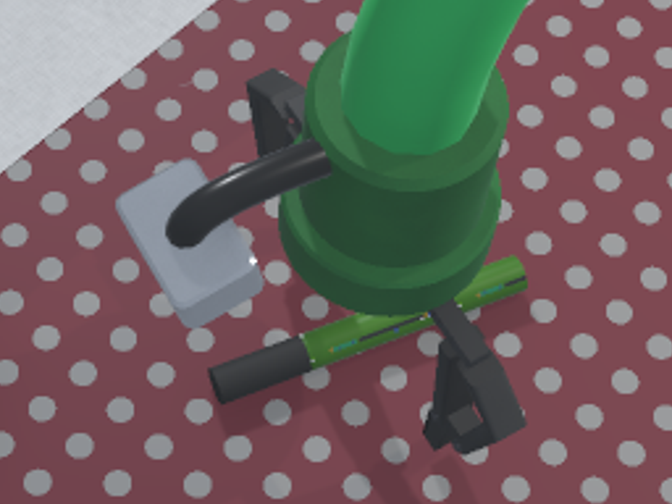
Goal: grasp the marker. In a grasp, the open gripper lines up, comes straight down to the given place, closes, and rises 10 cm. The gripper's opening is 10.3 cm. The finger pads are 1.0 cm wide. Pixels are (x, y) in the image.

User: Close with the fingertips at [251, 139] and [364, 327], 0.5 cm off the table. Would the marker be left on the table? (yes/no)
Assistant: yes
